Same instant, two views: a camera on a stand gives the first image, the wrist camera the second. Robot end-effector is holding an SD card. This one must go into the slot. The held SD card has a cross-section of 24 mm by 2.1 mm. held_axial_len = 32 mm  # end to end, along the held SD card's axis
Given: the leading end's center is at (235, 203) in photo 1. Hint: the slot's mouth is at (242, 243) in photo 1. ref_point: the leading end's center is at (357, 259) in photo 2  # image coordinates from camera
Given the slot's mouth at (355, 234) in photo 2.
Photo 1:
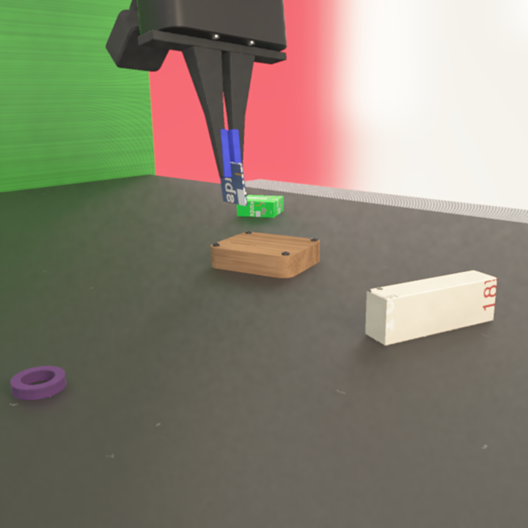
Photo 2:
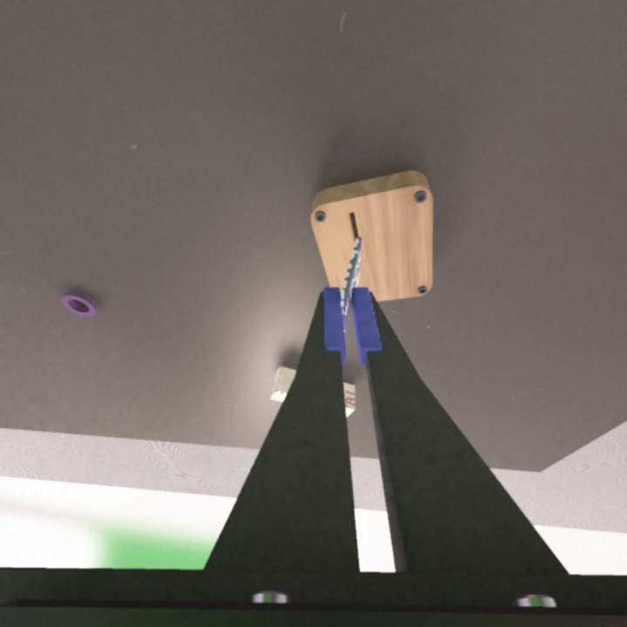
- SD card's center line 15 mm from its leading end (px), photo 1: (232, 184)
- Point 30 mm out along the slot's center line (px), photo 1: (241, 204)
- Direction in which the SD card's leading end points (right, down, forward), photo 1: [0.11, 0.90, 0.42]
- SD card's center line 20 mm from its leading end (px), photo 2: (349, 292)
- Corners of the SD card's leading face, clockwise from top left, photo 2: (357, 236), (362, 236), (358, 280), (354, 279)
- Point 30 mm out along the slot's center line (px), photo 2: (356, 272)
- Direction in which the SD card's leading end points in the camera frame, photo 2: [0.26, -0.75, 0.61]
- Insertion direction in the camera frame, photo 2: [0.08, -0.73, 0.67]
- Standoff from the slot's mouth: 30.0 mm
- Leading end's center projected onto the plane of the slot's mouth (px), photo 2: (357, 222)
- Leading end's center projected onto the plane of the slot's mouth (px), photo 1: (236, 242)
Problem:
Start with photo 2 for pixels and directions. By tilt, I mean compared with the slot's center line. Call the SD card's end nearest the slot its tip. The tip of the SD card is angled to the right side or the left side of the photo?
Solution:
It is angled to the right side.
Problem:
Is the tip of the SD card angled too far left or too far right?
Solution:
Too far right
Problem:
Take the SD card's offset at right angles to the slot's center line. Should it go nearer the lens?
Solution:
No
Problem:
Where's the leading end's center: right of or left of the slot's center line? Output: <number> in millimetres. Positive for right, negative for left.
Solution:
+0.8
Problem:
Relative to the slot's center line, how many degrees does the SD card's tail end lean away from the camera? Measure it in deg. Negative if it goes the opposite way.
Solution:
+2
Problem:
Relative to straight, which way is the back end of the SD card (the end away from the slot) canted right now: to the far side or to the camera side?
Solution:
Far side
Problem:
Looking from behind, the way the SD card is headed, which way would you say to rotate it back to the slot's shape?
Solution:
Counterclockwise.
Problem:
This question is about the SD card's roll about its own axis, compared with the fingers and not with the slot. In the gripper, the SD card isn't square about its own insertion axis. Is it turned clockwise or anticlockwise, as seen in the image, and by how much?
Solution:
anticlockwise, 2°
